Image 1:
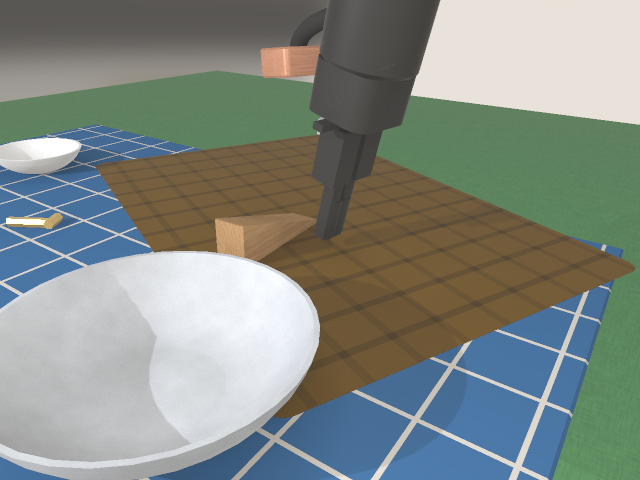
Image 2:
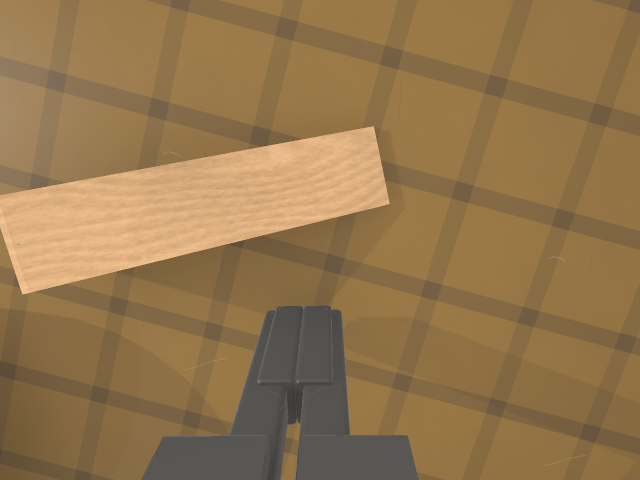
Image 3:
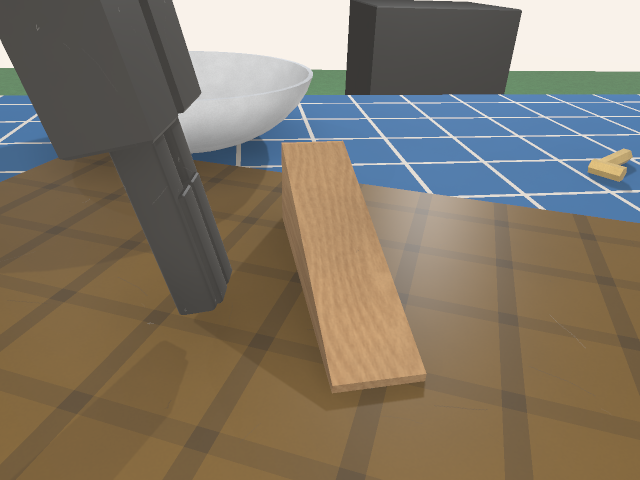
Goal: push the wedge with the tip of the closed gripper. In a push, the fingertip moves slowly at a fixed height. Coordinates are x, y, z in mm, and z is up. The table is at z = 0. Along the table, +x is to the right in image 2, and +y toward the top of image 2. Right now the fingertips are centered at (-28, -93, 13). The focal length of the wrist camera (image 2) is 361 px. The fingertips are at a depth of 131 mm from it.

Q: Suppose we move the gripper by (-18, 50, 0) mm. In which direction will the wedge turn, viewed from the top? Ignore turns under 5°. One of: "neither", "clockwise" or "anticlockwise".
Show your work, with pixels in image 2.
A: The push goes from (304, 323) to (251, 185).
In image 2, it goes mostly up.
The center of mass is at (178, 211).
The push's line passes right of the center of mass.
Pushing up, right of the center of mass, turns it counterclockwise.
Answer: anticlockwise
